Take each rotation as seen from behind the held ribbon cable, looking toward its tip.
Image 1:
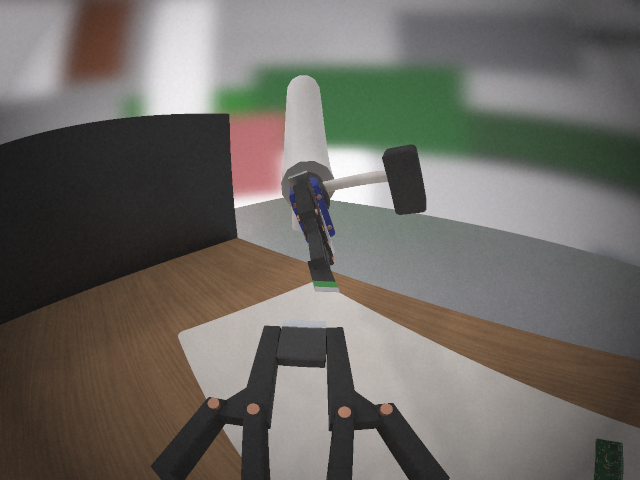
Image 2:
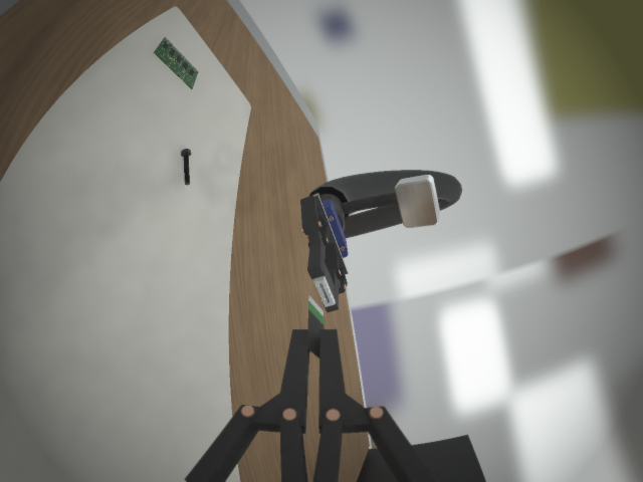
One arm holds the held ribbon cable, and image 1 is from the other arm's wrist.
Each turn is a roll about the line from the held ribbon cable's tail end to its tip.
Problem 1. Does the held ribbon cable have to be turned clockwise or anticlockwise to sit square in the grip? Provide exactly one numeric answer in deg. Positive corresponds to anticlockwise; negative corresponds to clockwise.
-29
